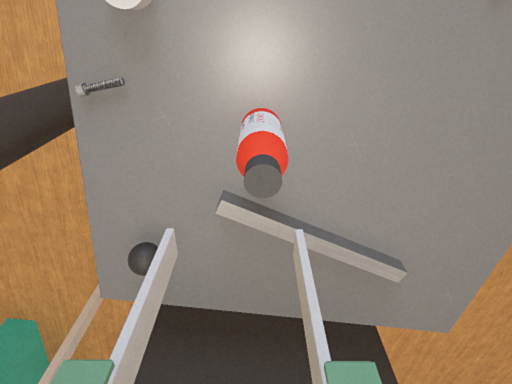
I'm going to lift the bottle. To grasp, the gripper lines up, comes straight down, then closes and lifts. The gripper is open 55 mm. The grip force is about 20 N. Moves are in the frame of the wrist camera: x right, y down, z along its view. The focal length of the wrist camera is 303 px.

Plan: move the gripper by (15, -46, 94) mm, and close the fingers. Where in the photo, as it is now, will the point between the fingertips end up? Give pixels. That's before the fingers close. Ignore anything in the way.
(263, 162)

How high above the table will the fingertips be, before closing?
104 mm

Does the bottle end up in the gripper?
Yes.

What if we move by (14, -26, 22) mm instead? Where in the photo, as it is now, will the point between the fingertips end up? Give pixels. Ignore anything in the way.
(264, 186)

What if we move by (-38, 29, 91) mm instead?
(193, 259)

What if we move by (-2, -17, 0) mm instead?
(230, 205)

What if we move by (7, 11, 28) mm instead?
(251, 253)

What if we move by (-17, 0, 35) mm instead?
(209, 231)

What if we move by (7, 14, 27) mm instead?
(251, 258)

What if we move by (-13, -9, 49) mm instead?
(219, 213)

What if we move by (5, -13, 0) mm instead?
(244, 212)
